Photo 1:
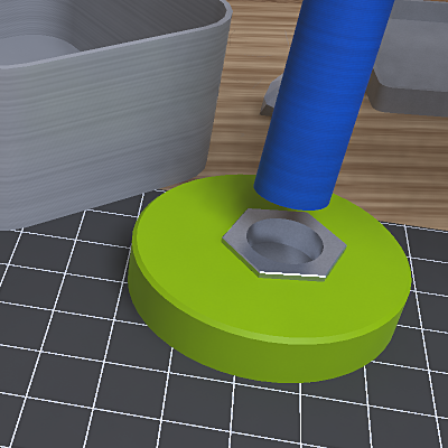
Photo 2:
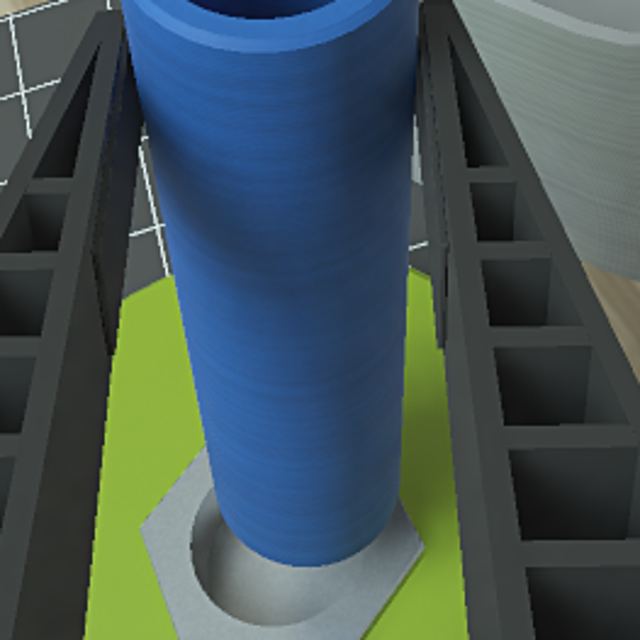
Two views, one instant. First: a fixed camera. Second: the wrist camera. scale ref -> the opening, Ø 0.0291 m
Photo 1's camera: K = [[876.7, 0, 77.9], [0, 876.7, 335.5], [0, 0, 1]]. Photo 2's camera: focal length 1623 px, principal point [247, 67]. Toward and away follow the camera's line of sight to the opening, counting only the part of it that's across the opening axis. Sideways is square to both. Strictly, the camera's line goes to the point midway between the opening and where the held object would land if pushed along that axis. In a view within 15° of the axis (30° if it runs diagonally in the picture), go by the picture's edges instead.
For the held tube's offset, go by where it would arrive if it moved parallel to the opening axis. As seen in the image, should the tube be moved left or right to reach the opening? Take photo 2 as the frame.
Left
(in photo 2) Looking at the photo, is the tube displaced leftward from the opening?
No
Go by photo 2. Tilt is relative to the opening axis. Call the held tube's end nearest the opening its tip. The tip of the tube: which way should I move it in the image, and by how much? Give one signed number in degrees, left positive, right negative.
-8°
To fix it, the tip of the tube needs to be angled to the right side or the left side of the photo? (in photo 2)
It needs to be angled to the right side.
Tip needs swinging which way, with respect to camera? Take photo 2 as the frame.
Toward the camera.
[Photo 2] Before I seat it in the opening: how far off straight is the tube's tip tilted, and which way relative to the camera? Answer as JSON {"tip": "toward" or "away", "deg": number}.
{"tip": "away", "deg": 5}
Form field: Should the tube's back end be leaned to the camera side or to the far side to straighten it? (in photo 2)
The back end should be leaned 5° to the far side.
